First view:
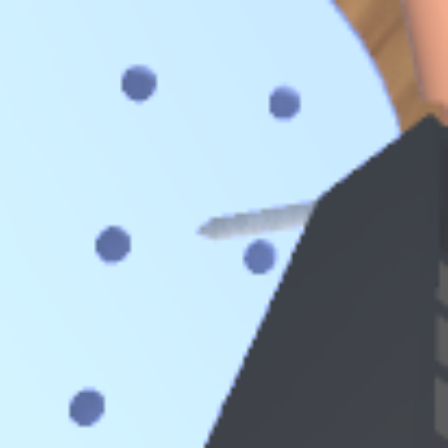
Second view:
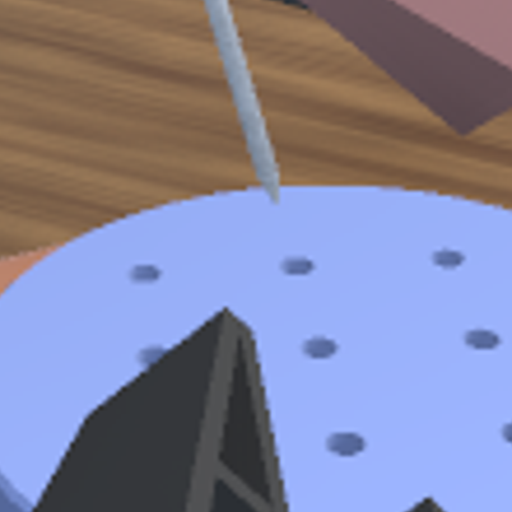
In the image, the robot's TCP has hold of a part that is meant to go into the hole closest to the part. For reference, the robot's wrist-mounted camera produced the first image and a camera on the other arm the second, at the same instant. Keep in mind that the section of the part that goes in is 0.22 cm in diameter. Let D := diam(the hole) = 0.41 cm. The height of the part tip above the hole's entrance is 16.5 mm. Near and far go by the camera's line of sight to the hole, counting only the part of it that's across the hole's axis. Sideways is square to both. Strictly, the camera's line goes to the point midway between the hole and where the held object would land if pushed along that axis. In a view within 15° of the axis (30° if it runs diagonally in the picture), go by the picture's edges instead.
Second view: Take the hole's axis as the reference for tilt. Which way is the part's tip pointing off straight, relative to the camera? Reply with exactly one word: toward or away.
toward
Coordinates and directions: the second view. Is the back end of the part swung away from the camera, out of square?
Yes
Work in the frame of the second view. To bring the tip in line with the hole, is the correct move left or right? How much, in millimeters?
4.8 mm right
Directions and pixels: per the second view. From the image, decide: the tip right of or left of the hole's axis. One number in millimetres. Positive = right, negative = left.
-4.8
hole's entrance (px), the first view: (113, 244)
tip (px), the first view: (197, 232)
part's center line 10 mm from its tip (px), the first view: (252, 223)
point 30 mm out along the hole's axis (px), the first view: (221, 305)
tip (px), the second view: (276, 203)
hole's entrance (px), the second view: (318, 347)
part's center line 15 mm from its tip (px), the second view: (236, 70)
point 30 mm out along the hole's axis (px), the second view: (326, 92)
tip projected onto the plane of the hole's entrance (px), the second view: (274, 338)
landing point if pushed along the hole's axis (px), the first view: (140, 205)
